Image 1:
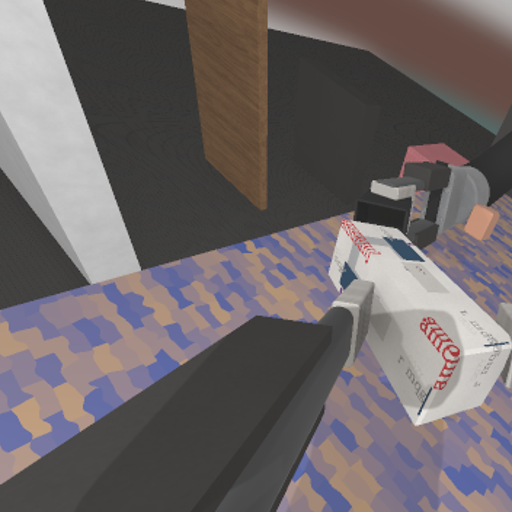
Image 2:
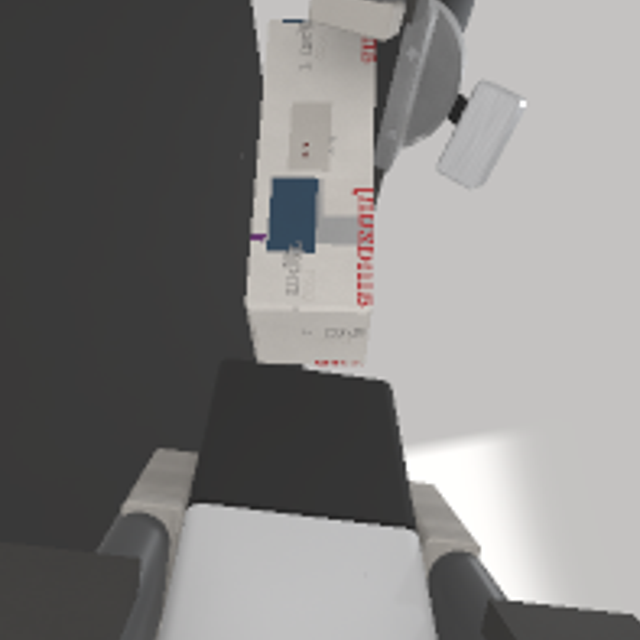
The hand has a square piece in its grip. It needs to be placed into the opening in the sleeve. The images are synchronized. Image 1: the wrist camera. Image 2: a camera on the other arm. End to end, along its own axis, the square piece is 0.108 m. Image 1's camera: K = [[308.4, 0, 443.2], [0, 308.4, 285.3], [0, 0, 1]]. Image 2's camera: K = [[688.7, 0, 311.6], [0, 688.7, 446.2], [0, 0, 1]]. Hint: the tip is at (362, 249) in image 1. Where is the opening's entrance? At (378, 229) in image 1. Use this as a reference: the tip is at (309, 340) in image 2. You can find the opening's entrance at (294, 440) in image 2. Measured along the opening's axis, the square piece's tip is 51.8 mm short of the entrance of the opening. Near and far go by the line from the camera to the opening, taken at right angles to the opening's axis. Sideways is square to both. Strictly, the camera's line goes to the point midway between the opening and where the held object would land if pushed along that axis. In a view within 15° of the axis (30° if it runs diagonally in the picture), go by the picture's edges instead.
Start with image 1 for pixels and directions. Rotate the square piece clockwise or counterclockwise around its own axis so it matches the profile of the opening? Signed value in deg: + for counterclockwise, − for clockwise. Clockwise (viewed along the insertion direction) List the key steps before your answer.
Across its tip, its midline runs from (355, 272) to (370, 225)
Matched to the opening, that would run from (360, 272) to (365, 224)
So it's rolled about 10° clockwise
So: 10
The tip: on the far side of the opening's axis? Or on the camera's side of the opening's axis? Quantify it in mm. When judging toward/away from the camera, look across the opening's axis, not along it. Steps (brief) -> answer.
Image 1: tip at (362, 249), opening at (378, 229)
Image 2: tip at (309, 340), opening at (294, 440)
Let g be the gap along the axis, d the offset away from image 1's camera, and s the offset to the right in image 1
s ≈ -1.9 mm
In image 1 it looks 15.2 mm out along the axis: 0.35 g + 0.94 d + 0.01 s = 15.2
In image 2 it looks 29.5 mm out along the axis: 0.59 g - 0.21 d + 0.78 s = 29.5
Solving: g = 51.5 mm, d = -3.0 mm
So: camera's side, 3.0 mm
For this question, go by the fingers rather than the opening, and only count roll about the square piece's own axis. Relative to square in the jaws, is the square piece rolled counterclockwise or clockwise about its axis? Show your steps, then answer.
Across its tip, its midline runs from (355, 272) to (370, 225)
Square in the fingers, that would run from (361, 272) to (364, 224)
So it's rolled about 13° clockwise
So: clockwise
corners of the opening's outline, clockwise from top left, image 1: (357, 201), (405, 212), (398, 255), (353, 245)
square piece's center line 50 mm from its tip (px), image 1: (400, 296)
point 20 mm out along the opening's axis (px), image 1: (373, 238)
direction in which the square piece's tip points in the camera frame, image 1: [-0.54, -0.54, 0.65]
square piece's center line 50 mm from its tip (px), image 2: (316, 199)
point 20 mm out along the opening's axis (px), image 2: (296, 394)
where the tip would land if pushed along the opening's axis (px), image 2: (309, 444)
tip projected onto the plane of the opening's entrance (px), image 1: (378, 224)
